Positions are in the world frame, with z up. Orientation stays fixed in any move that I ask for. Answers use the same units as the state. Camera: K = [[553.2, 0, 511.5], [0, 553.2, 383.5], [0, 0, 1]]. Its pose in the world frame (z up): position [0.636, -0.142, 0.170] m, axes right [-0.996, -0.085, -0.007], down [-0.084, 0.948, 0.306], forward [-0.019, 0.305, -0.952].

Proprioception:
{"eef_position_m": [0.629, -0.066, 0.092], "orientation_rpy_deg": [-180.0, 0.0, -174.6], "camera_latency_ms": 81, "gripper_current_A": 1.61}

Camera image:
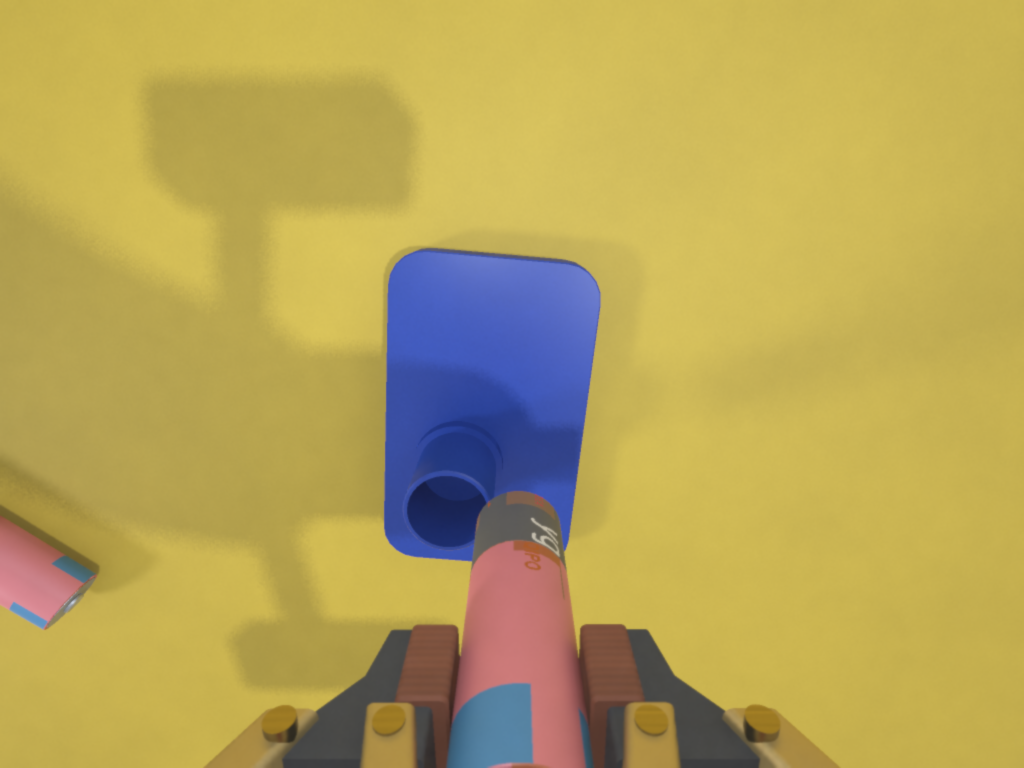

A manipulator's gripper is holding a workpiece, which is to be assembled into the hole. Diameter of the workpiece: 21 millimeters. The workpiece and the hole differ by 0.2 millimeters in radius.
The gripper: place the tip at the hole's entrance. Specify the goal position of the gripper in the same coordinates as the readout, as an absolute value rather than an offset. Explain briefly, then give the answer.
Now at [0.629, -0.066, 0.092]
Move by [0.019, 0.002, -0.008]
x: 0.629 + 0.019 = 0.648
y: -0.066 + 0.002 = -0.064
z: 0.092 - 0.008 = 0.084
So: [0.648, -0.064, 0.084]
